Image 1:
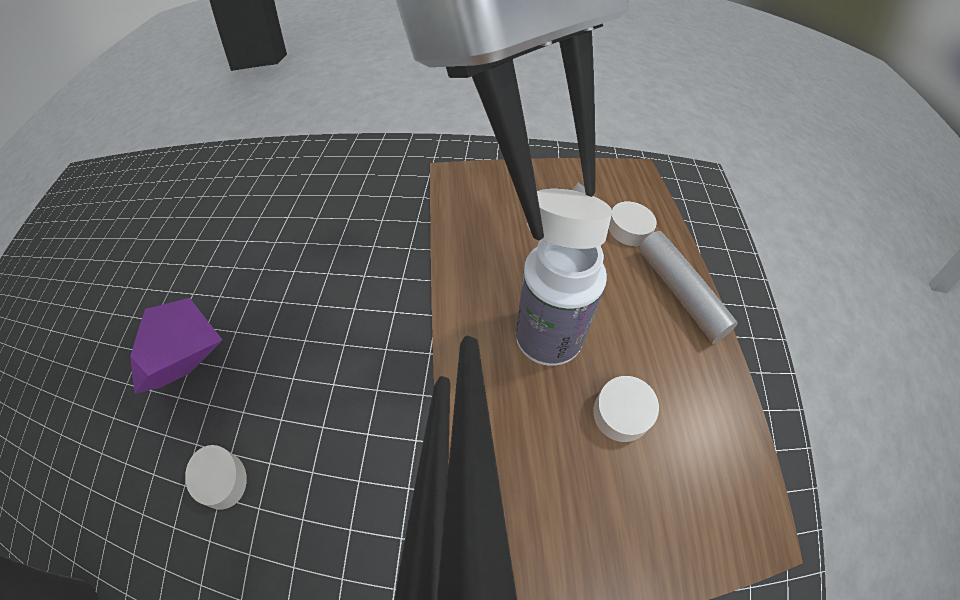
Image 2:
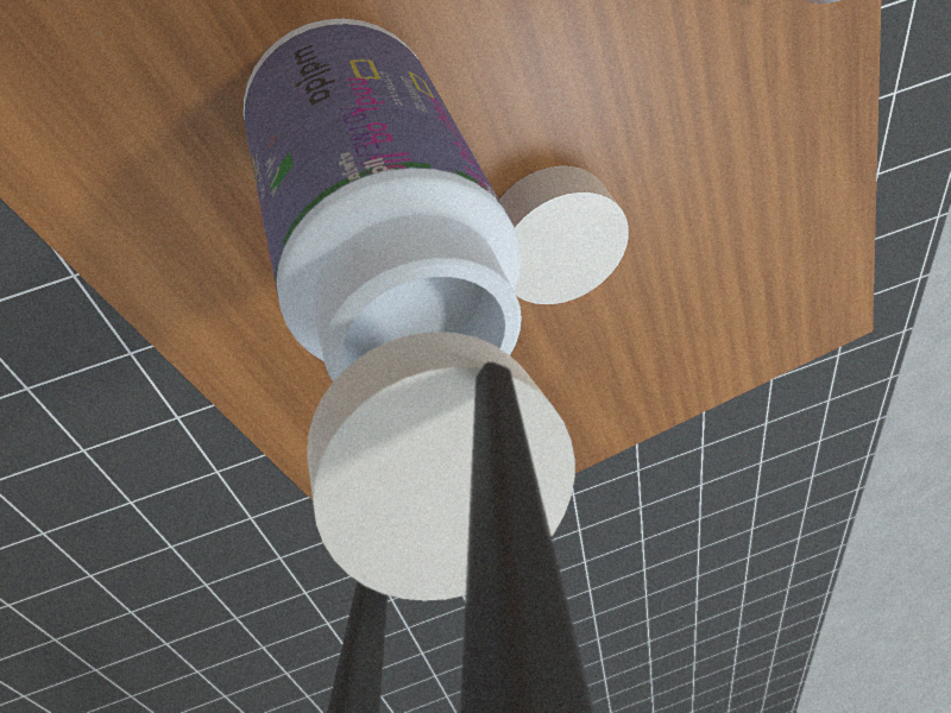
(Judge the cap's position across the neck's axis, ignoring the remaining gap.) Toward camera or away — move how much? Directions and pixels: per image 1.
5.5 mm away from the camera.
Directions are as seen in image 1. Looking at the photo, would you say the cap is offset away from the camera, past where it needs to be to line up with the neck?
No
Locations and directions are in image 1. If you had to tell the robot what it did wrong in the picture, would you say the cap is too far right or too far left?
I'd say it's too far left.
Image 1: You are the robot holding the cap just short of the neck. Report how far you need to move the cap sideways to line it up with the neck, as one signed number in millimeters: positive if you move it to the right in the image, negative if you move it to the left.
+5.2 mm
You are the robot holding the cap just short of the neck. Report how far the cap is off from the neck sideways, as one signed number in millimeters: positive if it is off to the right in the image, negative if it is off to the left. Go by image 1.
-5.2 mm
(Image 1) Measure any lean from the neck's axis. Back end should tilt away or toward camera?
toward
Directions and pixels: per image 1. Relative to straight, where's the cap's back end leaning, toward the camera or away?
It's leaning away from the camera.
